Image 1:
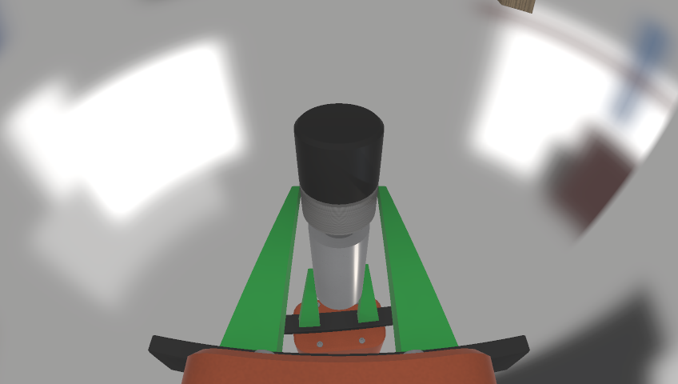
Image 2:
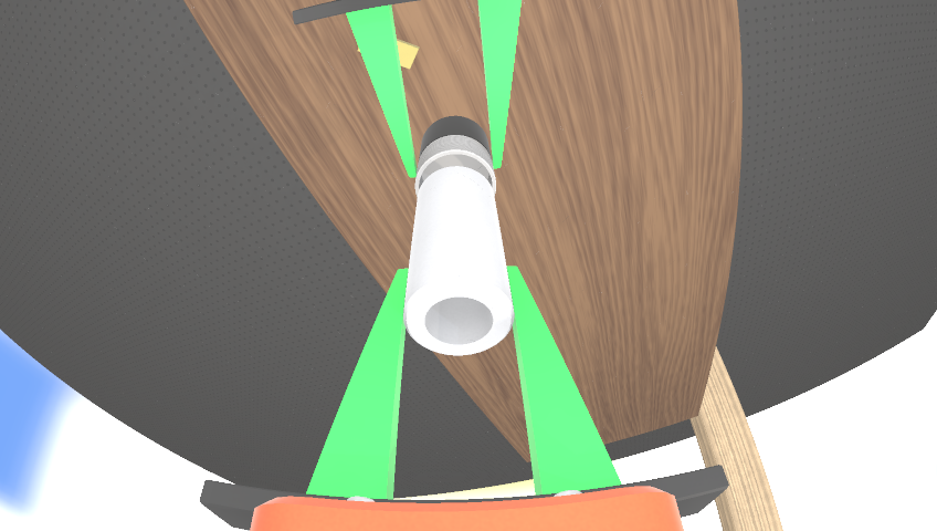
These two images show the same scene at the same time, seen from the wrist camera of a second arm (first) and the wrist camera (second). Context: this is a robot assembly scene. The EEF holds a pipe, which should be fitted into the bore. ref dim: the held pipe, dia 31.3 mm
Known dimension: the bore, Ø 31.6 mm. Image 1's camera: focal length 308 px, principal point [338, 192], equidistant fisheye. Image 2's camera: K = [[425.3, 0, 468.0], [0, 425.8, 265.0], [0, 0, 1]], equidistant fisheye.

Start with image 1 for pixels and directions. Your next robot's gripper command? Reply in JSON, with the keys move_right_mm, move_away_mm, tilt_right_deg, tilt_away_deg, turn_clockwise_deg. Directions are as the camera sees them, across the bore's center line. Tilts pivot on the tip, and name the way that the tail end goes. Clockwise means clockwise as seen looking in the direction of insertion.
{"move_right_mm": 0.0, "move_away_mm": 0.0, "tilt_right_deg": 0, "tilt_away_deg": 0, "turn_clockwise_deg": 0}
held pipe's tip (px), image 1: [339, 223]
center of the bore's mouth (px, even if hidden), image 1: [339, 207]
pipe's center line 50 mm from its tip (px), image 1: [339, 276]
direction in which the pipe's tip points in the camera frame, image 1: [0.00, -0.74, -0.67]
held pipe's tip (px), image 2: [456, 201]
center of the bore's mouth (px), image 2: [455, 187]
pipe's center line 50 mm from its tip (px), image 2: [457, 281]
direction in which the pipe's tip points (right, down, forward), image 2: [-0.04, -0.62, 0.78]
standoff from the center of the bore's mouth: 11 mm
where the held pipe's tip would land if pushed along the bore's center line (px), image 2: [455, 187]
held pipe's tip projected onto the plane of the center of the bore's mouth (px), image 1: [339, 207]
